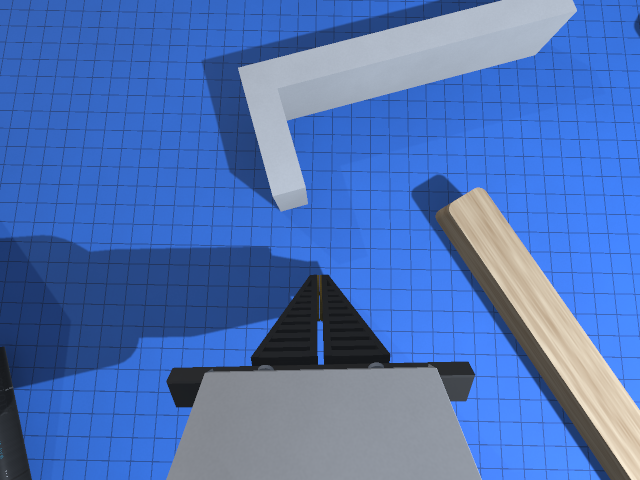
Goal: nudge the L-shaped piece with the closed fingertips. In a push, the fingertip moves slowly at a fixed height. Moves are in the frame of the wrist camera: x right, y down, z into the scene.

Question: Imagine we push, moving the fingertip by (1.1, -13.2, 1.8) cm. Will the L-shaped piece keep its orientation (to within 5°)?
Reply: No.
